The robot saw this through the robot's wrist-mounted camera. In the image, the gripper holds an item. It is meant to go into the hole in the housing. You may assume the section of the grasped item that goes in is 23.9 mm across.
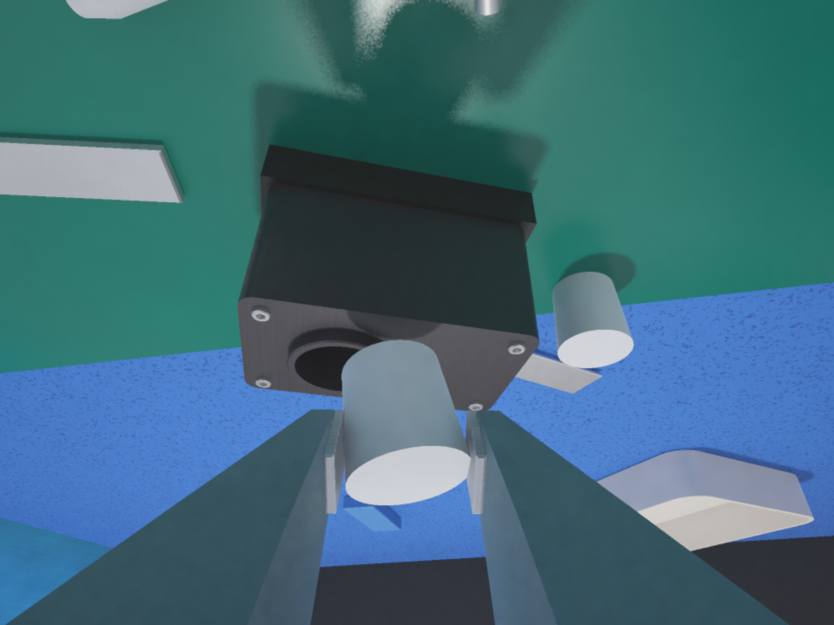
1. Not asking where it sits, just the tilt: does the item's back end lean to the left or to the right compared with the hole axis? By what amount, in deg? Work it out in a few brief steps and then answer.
Leading end at [390, 370]
20 mm back along its center line: [405, 449]
If it were straight, that would be at [386, 455]
The difference has a component of 17.7 px to the right
At about 4.84 px/mm, that's 17.7 / 4.84 = 3.7 mm
Its back end leans asin(3.7 / 20) = 11° that way, so its leading end points to the left
=> Right, 11 degrees
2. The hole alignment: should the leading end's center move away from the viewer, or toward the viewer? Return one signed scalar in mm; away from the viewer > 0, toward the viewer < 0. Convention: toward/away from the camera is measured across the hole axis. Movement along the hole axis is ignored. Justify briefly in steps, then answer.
Leading end at [390, 370], hole at [340, 370]
Gap along the axis ≈ 8.8 mm
Pushed straight in, it lands at [392, 338]
Its miss has a component of 35.9 px toward the viewer
Scale that way ≈ 2.04 px/mm
Offset = 35.9 / 2.04 = 17.6 mm
=> 17.6
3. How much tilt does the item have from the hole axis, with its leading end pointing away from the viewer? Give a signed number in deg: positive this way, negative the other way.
7
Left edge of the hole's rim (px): [294, 367]
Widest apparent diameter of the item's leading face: 97 px
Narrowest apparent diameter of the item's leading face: 55 px
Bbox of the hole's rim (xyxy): [294, 346, 386, 391]
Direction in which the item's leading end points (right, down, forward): [-0.18, -0.73, 0.65]
